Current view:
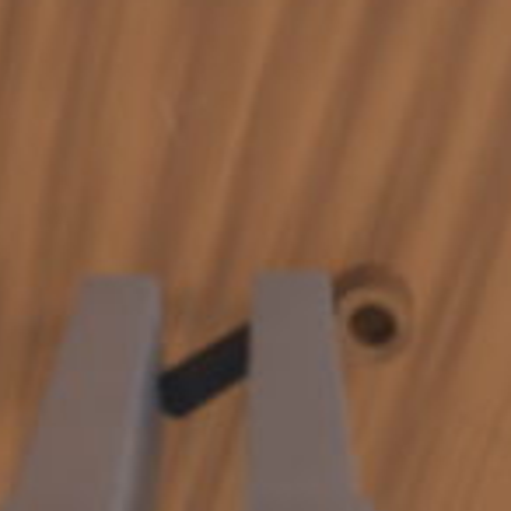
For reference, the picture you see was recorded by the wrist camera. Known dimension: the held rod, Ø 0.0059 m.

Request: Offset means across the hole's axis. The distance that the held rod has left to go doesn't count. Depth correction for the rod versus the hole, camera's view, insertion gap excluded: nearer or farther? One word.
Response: farther
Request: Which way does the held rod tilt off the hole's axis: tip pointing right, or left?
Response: right
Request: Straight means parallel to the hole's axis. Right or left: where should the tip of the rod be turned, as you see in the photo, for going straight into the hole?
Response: left
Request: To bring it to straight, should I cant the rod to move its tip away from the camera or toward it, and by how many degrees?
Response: Tip away from the camera, 4.1°
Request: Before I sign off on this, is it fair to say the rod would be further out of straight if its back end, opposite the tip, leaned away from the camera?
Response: Yes
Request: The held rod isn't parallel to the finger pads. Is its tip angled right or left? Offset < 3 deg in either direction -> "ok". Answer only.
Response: right
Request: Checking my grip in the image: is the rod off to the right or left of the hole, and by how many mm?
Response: Left, 7.2 mm
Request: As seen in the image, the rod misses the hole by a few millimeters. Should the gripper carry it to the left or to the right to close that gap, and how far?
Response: To the right, 7.2 mm
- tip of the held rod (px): (318, 303)
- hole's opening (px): (370, 327)
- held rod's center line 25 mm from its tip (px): (197, 379)
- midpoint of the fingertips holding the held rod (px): (209, 341)
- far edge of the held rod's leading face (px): (317, 323)
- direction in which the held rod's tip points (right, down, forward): [0.58, -0.33, 0.74]
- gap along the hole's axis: 1.7 mm
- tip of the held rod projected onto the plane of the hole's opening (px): (319, 298)
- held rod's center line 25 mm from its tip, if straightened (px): (305, 395)
